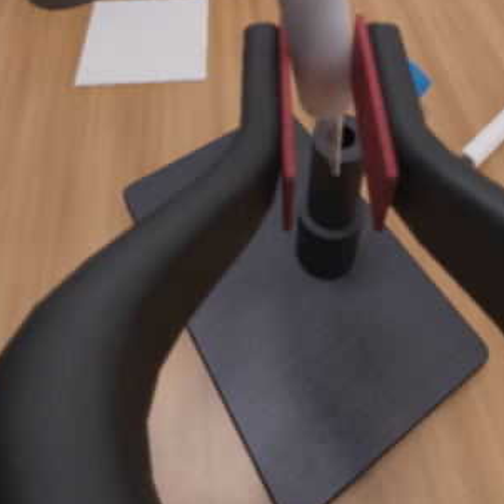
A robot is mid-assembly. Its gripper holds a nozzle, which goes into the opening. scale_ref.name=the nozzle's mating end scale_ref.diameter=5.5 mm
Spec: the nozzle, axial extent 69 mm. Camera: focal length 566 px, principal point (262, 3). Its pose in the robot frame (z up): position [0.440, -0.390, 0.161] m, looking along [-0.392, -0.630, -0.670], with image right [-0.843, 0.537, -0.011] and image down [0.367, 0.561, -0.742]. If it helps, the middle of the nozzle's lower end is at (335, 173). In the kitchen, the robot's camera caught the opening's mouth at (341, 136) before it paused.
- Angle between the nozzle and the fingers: 79.5 deg
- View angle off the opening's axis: 35.3 deg
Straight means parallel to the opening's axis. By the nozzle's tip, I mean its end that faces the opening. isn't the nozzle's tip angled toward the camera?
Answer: no
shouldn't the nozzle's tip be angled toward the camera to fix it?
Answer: yes
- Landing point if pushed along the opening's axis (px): (333, 185)
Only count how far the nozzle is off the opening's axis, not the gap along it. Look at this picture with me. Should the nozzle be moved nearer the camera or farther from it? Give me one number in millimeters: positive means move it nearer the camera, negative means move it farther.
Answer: -11.7 mm
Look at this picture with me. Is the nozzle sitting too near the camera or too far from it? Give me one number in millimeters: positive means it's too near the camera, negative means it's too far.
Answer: +11.7 mm
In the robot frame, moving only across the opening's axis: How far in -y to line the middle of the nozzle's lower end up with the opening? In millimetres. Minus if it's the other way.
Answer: 8.2
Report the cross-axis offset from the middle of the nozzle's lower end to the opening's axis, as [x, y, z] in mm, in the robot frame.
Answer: [-8.4, -8.2, 0.0]
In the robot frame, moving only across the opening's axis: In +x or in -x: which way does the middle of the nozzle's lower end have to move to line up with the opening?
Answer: -x
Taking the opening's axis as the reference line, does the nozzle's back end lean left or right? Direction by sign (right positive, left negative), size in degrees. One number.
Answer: -6.1
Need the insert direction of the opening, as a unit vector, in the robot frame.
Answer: [0.00, 0.00, -1.00]
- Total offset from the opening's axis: 11.7 mm
